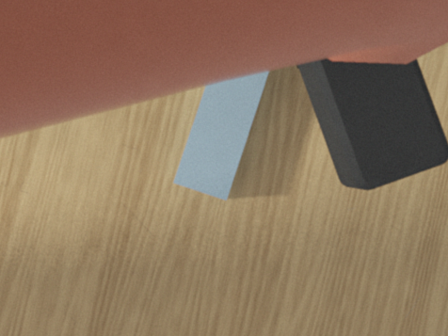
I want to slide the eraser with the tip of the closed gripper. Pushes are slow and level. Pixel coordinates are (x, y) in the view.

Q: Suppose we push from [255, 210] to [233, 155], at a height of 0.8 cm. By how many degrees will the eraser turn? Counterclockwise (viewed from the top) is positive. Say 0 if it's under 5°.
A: -19
